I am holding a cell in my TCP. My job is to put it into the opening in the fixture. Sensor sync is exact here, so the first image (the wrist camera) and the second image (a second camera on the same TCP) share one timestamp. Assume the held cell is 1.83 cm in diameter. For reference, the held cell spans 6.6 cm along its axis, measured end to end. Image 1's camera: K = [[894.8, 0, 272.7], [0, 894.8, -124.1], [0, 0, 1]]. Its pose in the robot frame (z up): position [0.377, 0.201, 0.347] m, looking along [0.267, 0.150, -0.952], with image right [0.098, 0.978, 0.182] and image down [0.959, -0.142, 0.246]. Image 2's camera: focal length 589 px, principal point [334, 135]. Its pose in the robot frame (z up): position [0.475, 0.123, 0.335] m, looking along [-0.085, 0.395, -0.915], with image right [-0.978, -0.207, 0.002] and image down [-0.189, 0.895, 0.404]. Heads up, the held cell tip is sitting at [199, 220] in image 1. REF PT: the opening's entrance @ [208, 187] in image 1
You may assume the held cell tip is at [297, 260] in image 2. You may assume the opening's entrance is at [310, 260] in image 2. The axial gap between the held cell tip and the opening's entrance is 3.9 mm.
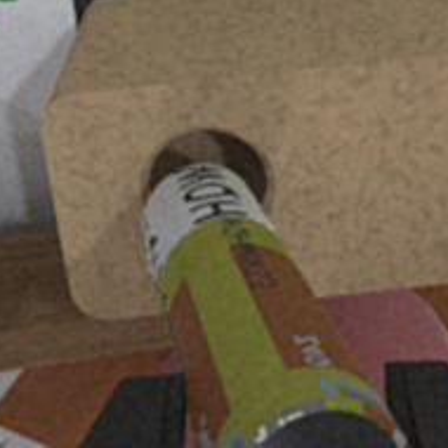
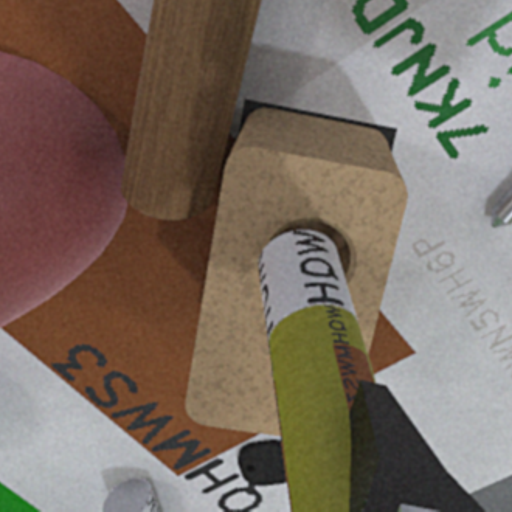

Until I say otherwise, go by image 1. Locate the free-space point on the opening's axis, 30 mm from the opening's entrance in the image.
[199, 326]
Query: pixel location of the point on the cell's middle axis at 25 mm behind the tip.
[230, 293]
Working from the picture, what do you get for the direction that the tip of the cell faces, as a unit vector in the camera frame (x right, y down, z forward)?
[-0.25, -0.01, 0.97]
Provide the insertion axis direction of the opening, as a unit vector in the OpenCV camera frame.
[-0.03, -0.26, 0.96]
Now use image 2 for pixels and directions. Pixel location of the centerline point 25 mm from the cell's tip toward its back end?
[317, 349]
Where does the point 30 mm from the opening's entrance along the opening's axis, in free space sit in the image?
[309, 335]
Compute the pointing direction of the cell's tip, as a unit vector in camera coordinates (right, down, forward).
[-0.20, -0.52, 0.83]
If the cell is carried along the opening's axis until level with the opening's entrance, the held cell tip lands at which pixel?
[298, 252]
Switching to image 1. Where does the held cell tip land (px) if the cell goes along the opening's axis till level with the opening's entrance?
[200, 205]
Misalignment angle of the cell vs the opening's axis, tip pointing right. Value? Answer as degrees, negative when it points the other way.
-11
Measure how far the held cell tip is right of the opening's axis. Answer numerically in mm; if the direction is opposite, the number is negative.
-1
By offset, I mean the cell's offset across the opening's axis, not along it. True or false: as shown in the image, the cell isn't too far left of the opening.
False
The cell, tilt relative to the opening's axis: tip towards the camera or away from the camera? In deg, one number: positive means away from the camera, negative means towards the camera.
16
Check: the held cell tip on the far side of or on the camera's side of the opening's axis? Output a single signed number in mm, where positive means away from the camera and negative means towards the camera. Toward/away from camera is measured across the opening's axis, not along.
3
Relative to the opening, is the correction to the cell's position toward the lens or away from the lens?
Toward the lens
